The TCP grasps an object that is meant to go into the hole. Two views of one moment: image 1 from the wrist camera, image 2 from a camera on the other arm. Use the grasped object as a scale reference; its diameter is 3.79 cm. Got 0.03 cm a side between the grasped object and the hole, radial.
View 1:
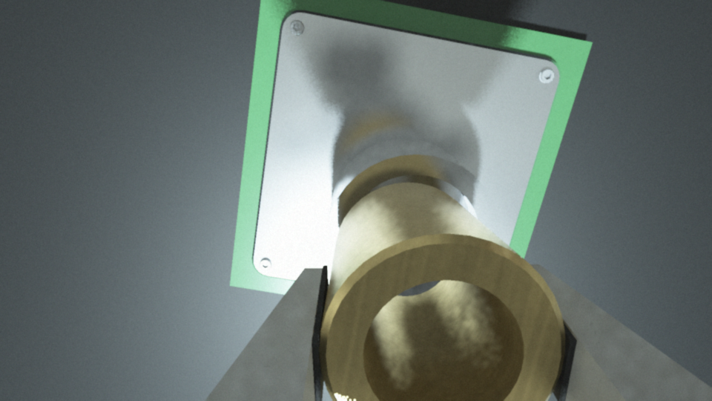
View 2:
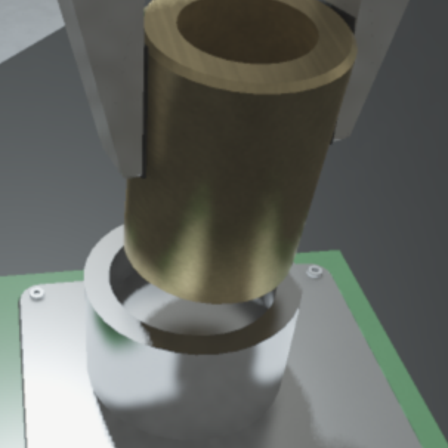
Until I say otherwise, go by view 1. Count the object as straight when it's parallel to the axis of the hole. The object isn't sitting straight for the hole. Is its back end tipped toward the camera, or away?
Toward
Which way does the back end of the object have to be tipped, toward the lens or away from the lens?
Away from the lens
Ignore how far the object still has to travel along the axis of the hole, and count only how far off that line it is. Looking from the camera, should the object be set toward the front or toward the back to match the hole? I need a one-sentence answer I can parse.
It should be set toward the back.
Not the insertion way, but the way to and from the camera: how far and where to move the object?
1.2 mm farther from the camera
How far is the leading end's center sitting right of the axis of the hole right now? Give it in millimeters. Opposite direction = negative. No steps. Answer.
-2.7
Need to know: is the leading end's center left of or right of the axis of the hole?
Left
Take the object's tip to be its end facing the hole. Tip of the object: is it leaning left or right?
Left.
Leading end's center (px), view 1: [406, 253]
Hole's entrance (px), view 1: [412, 240]
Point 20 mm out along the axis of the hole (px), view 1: [423, 271]
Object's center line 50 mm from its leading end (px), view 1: [443, 355]
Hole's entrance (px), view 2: [192, 275]
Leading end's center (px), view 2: [208, 240]
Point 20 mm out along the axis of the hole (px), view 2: [199, 204]
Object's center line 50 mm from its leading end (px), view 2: [247, 28]
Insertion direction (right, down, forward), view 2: [-0.01, 0.74, 0.67]
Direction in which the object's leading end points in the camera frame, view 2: [-0.04, 0.67, 0.74]
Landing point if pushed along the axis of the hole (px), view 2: [204, 274]
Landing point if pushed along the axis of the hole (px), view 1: [402, 239]
